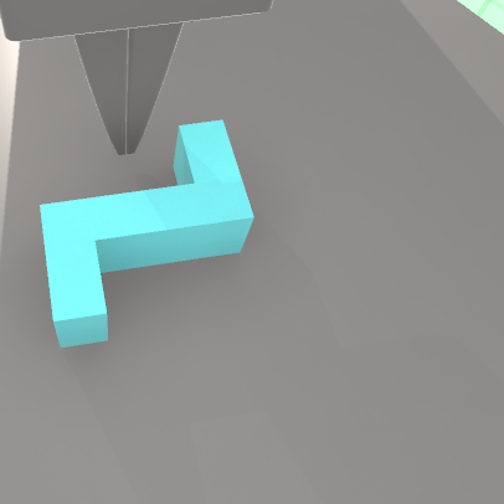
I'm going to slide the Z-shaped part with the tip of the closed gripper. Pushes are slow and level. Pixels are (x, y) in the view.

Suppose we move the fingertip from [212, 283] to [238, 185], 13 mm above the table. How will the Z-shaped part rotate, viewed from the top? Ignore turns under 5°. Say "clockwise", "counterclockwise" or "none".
counterclockwise
